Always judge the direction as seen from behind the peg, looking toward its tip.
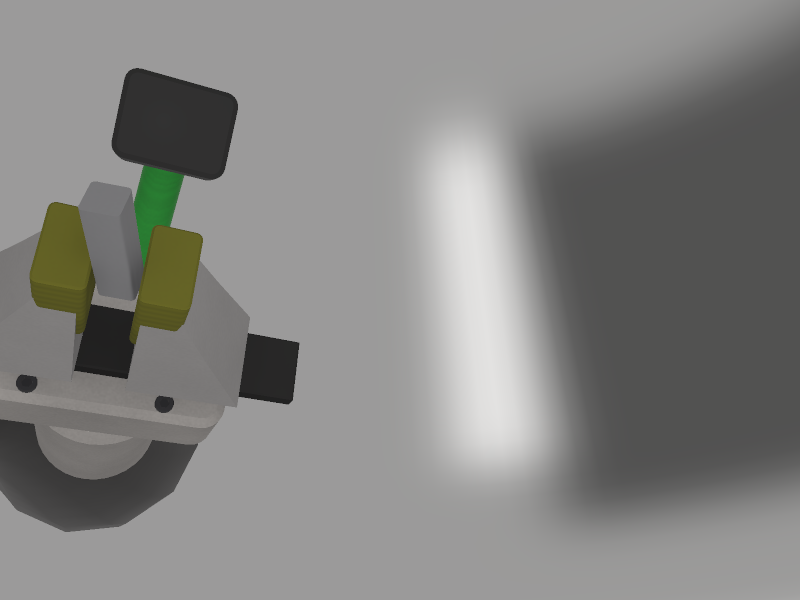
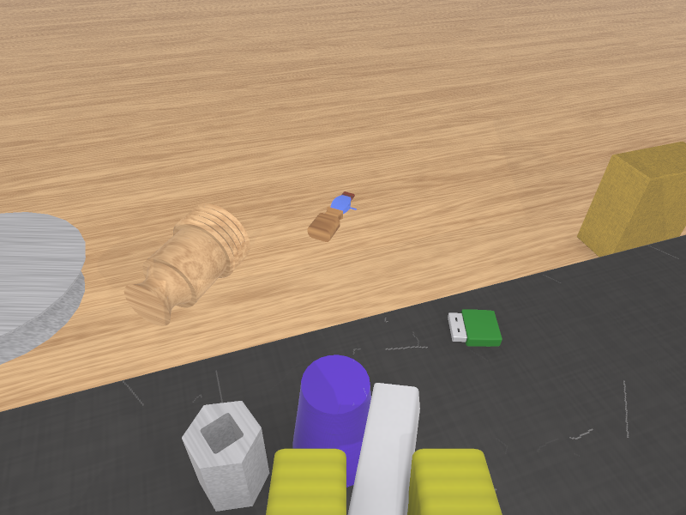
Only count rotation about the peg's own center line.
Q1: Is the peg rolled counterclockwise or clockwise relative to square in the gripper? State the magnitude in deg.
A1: Counterclockwise, 8.5°
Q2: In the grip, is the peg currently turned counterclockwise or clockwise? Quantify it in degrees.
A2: Counterclockwise, 8.5°
